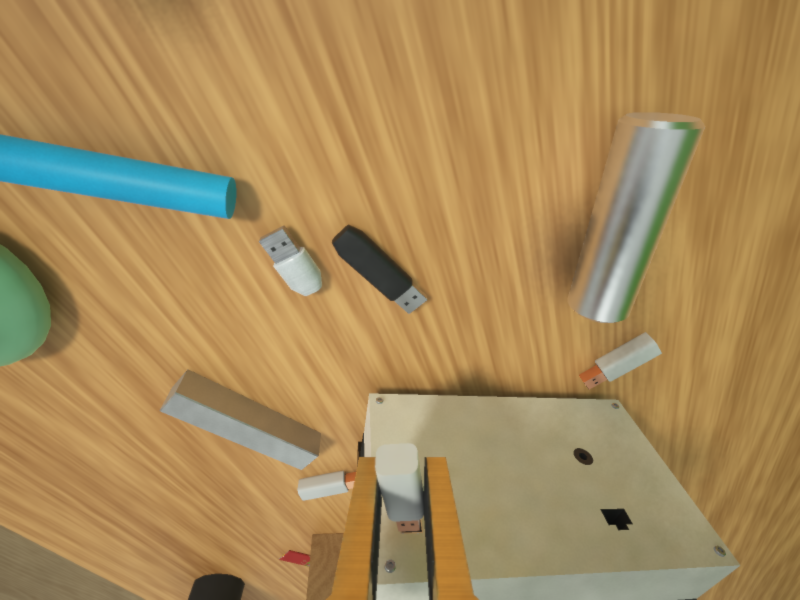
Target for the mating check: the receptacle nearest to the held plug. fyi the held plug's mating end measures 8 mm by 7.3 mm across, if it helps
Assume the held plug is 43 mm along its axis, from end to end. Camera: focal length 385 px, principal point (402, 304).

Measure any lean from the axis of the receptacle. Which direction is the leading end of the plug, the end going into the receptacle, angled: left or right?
right
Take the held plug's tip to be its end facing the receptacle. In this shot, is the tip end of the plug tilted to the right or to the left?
It's tilted to the right.
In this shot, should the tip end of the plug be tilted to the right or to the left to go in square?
It should be tilted to the left.
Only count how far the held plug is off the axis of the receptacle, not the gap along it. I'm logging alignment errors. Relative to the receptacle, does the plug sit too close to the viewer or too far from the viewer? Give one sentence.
It sits too close to the viewer.
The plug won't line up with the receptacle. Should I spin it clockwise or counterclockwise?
Spin it 6° counterclockwise.
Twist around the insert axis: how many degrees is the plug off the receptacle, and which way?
6°, clockwise
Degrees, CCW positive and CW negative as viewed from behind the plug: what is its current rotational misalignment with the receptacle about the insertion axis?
-6°
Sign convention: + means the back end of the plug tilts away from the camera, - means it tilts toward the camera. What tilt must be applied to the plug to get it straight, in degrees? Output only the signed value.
+8
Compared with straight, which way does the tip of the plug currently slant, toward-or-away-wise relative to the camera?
Away from the camera
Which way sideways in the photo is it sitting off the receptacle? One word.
left
